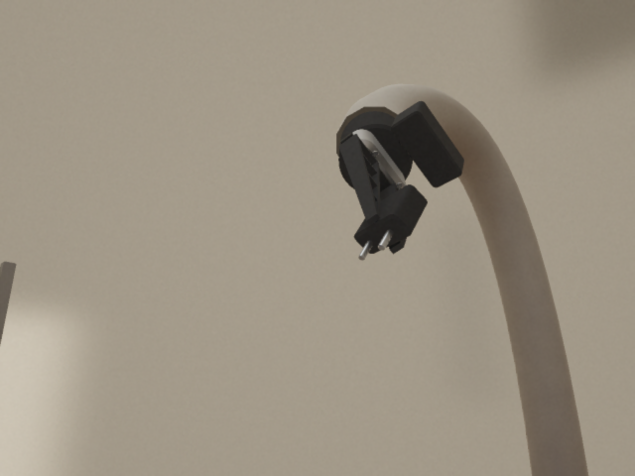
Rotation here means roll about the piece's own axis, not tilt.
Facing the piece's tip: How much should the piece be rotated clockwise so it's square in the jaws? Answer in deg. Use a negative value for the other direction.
+7.5
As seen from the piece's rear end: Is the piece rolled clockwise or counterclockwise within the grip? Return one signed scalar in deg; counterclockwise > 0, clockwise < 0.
-7.5
